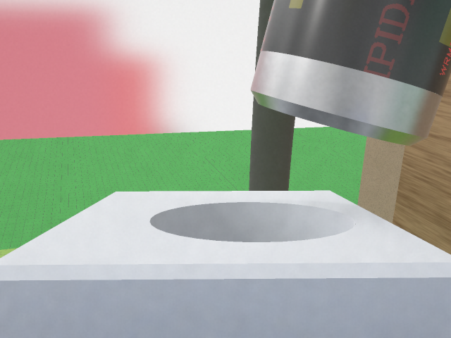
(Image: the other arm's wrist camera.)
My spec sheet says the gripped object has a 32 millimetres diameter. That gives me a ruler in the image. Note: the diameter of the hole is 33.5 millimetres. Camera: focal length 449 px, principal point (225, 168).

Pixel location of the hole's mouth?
(251, 217)
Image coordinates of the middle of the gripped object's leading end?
(332, 123)
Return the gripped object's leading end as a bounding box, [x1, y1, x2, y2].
[258, 103, 411, 145]
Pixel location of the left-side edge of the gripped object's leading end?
(258, 103)
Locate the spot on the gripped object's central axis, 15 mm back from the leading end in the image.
(358, 40)
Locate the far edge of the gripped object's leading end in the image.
(328, 118)
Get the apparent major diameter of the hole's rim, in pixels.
205 px
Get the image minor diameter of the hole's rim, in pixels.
40 px
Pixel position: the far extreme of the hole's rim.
(258, 202)
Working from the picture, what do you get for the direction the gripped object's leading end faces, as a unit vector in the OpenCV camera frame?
[-0.25, 0.95, 0.20]
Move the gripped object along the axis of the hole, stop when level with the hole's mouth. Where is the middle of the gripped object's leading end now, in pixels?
(330, 209)
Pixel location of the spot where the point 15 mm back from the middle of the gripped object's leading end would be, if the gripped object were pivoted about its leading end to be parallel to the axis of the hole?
(333, 38)
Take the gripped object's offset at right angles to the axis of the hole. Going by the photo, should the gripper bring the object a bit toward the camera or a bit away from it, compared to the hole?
A bit toward the camera, 10.1 mm.
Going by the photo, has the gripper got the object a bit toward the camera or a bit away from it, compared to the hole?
A bit away from the camera, 10.1 mm.
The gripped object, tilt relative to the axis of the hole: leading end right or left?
left
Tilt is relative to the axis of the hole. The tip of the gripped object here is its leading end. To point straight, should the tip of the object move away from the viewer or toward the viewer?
toward
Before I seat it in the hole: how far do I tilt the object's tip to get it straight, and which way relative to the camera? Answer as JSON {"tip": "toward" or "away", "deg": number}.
{"tip": "toward", "deg": 5}
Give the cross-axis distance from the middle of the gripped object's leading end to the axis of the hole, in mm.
17.1 mm
